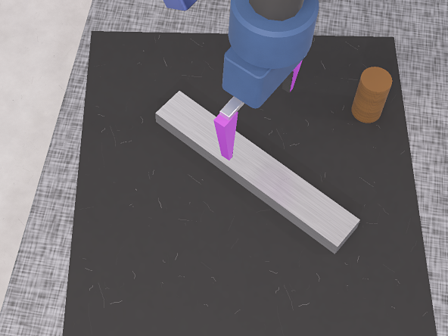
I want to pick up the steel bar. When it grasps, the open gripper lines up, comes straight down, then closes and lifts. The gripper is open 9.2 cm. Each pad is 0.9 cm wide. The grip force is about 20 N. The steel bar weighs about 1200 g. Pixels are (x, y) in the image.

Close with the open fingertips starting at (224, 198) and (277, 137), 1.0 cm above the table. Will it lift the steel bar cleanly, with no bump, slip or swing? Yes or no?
Yes
